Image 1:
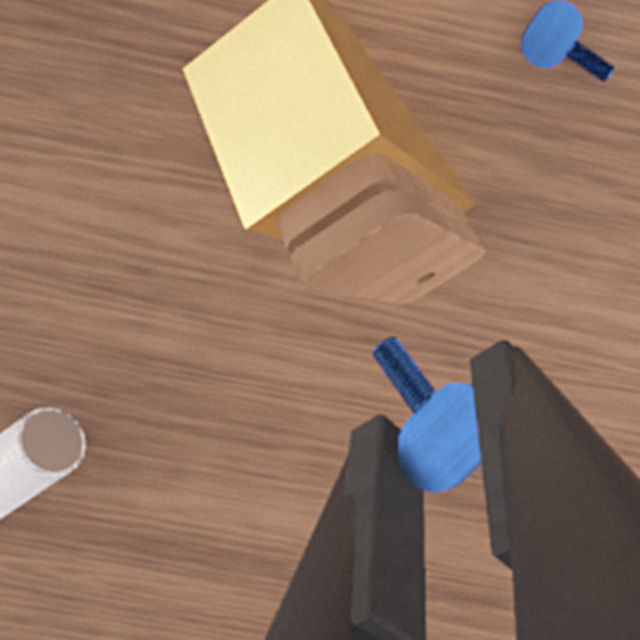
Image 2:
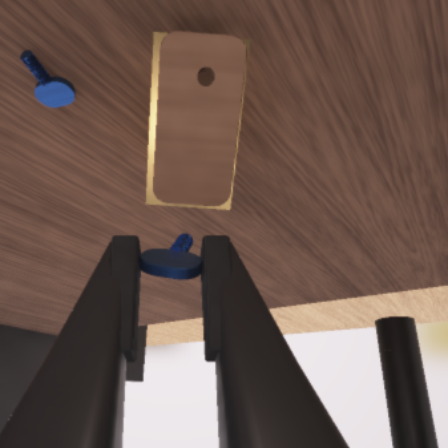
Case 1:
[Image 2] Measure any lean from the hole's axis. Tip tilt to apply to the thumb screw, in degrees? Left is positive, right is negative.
+15°
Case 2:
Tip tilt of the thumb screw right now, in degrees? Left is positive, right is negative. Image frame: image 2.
-15°
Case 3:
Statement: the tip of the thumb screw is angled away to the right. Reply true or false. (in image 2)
true
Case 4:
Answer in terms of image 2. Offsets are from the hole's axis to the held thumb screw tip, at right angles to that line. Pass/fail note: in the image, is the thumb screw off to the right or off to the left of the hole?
Off to the left
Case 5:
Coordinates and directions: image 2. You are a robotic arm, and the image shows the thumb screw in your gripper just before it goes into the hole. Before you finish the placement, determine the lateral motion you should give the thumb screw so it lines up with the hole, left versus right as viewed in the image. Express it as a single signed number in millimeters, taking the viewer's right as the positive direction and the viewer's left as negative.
+6.7 mm
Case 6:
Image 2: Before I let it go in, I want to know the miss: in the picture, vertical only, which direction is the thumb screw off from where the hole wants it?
Down
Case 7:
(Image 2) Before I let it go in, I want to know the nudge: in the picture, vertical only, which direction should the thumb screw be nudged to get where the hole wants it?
Up
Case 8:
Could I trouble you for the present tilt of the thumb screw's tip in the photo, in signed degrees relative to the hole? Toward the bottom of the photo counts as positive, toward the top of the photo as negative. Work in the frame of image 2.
-6°
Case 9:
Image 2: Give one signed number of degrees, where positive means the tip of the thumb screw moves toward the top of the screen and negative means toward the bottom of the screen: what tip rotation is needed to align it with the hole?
-6
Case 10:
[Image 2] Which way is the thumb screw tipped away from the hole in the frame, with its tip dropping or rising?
rising
